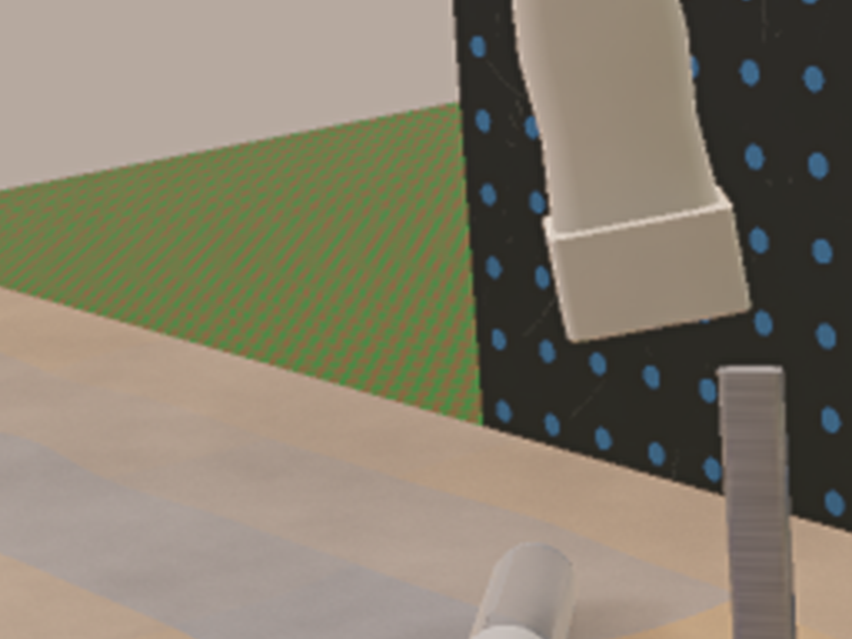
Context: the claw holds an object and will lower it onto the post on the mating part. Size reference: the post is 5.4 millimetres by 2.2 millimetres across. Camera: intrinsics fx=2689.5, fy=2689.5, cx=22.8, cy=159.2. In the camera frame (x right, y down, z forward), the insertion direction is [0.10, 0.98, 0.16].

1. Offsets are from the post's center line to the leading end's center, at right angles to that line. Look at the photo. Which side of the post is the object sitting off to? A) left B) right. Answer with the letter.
A
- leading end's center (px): [654, 313]
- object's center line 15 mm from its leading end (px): [622, 148]

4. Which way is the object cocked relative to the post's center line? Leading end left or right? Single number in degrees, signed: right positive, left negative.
7
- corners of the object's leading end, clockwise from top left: [562, 315], [735, 283], [752, 311], [569, 344]
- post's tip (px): [750, 370]

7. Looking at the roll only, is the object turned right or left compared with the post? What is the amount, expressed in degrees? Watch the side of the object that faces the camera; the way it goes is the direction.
14 degrees right

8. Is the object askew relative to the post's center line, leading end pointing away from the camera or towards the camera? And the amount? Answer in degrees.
1 degree towards
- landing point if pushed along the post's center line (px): [656, 349]

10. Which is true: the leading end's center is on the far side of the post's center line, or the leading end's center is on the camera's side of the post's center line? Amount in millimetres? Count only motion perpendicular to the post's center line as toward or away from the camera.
8 mm to the far side

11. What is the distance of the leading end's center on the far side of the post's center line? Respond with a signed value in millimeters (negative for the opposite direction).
8
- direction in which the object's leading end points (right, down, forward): [0.21, 0.97, 0.11]
